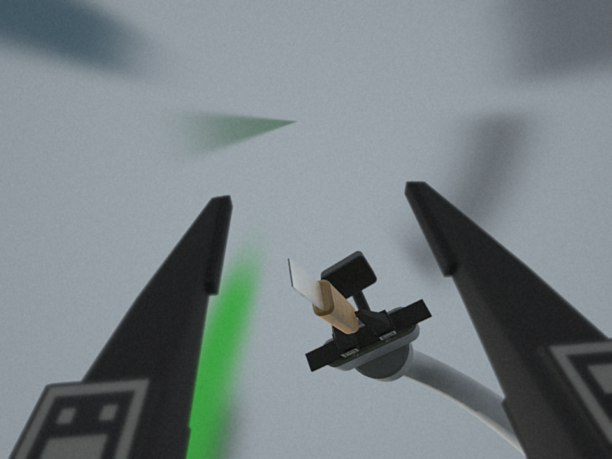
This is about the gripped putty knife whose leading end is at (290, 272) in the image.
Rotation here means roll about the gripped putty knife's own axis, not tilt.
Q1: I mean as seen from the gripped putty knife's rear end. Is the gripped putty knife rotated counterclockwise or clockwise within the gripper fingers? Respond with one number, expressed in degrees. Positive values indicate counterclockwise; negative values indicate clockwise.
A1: 12
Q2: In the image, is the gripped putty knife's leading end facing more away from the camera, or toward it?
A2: Toward
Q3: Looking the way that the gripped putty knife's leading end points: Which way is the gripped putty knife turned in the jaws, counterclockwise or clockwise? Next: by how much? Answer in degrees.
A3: 12° counterclockwise
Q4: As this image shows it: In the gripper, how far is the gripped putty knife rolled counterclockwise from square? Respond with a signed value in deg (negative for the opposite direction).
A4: -12
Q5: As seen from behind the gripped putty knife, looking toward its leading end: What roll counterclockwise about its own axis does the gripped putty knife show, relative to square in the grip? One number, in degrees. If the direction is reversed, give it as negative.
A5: 12
